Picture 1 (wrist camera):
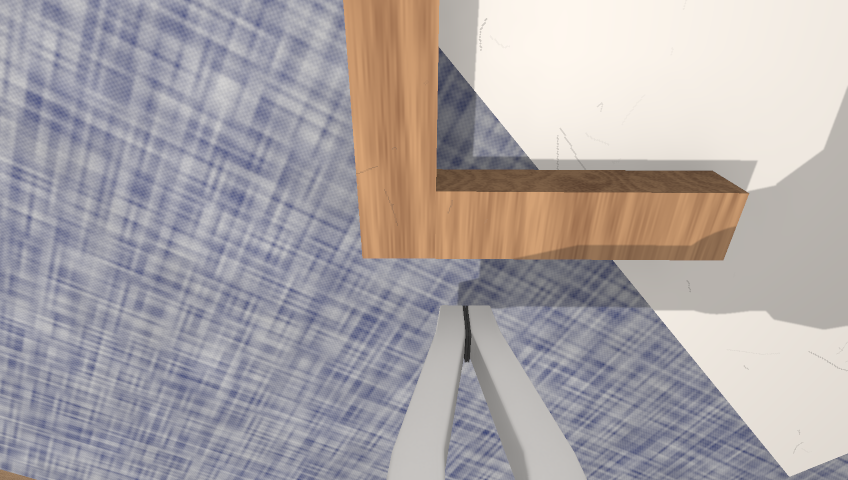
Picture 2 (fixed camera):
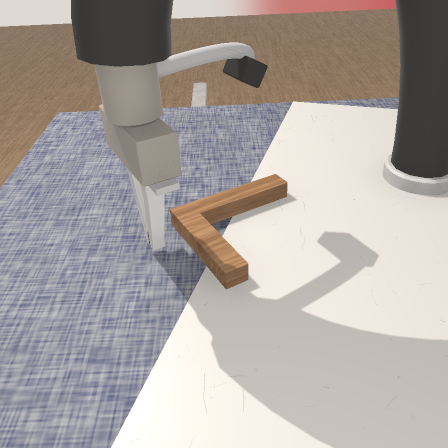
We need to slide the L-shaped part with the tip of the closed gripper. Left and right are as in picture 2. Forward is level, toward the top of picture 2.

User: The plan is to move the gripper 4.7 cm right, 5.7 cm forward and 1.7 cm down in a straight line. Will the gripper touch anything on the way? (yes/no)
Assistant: yes
